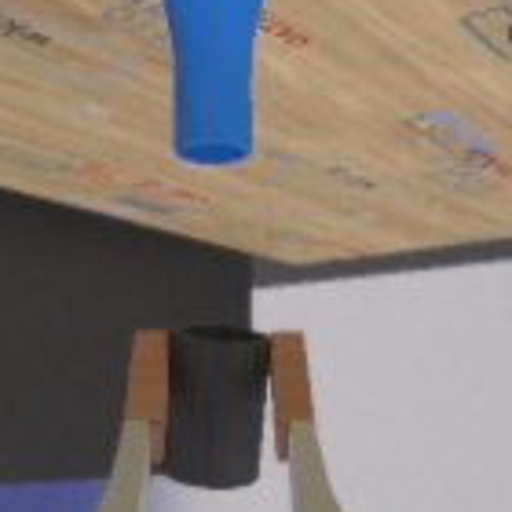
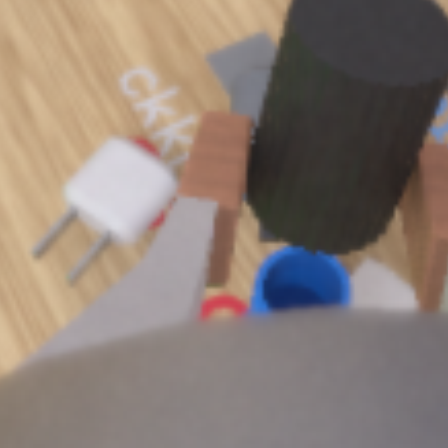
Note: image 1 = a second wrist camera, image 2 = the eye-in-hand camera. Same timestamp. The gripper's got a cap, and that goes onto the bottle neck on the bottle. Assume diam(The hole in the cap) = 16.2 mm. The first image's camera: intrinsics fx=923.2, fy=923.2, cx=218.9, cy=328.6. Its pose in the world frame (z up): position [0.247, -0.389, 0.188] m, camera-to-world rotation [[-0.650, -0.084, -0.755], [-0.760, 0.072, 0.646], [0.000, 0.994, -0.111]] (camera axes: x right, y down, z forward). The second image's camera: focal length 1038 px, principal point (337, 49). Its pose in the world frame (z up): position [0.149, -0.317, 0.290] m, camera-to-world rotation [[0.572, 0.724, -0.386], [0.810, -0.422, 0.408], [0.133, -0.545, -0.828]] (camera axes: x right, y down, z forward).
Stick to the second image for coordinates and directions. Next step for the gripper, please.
Tilt the cap's tail end 2.2° to the left and 17.6° nearer to the camera, pivoting on its leading end. Shift the cap 1.6 mm to the right and 1.0 mm further from the camera. Then push it straight on.
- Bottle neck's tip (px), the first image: (212, 153)
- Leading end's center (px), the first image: (221, 333)
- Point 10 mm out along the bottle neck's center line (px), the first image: (212, 202)
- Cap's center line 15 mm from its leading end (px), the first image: (215, 407)
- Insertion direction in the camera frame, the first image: [0.00, -0.99, 0.11]
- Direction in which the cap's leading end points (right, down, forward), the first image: [0.08, -0.98, -0.18]
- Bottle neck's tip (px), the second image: (303, 289)
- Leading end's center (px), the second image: (318, 193)
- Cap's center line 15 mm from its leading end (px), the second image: (346, 111)
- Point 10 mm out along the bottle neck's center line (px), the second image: (310, 266)
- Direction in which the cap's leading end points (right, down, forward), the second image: [-0.24, 0.75, 0.62]
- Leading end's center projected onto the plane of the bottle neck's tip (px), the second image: (291, 292)
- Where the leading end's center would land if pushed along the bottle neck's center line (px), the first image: (221, 152)
